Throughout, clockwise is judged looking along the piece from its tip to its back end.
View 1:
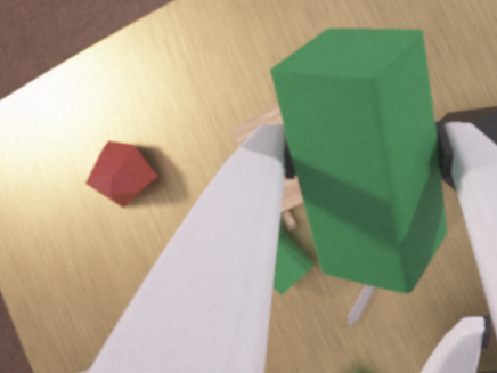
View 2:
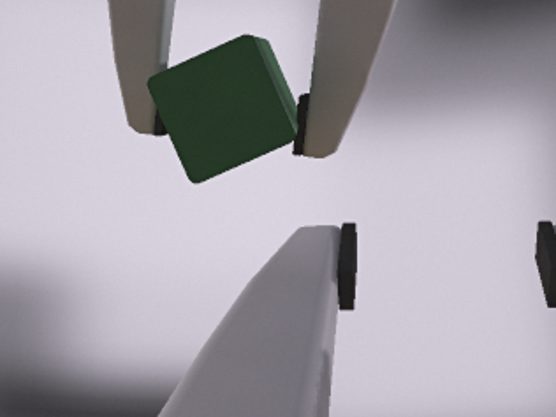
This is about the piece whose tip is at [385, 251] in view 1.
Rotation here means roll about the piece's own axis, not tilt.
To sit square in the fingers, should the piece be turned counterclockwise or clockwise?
clockwise
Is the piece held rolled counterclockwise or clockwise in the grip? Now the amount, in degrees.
30.5° counterclockwise
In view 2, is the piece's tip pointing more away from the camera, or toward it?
toward
